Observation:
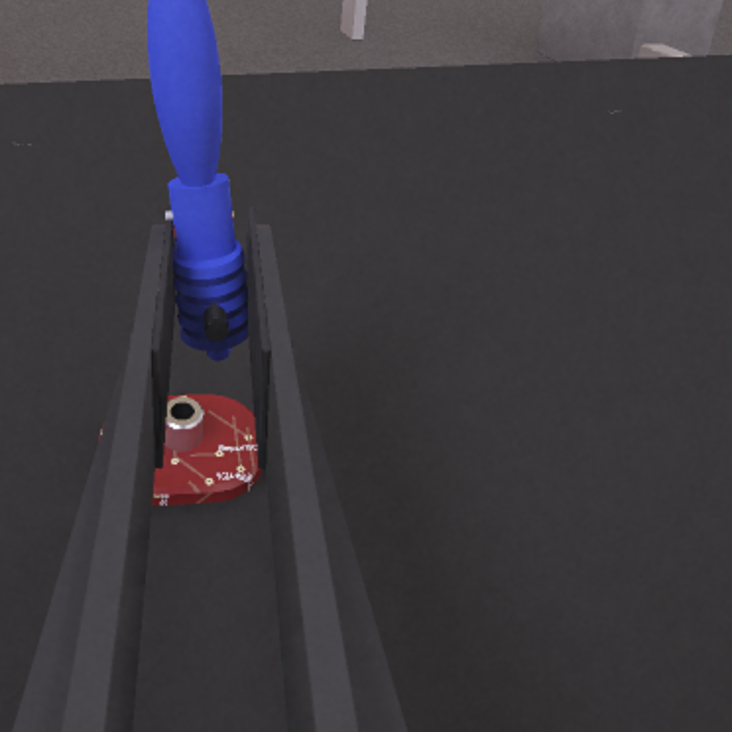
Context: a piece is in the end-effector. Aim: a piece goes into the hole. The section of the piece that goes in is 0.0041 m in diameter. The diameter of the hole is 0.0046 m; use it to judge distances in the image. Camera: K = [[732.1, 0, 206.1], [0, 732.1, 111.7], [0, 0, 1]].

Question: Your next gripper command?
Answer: Swing the piece's rear end 7° right and 5° toward the camera, pivoting on its bottom. Move the piece 6.3 mm left and 7.4 mm away from the camera. Then guide it straight in.
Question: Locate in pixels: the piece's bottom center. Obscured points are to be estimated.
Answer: (219, 354)
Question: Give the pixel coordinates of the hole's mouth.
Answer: (182, 411)
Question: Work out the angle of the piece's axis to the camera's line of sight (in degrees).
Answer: 55
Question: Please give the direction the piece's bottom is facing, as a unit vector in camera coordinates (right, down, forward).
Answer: [0.11, 0.95, 0.29]
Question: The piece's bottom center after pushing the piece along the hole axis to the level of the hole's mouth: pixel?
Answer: (216, 442)
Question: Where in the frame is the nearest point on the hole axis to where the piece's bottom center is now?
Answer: (183, 325)
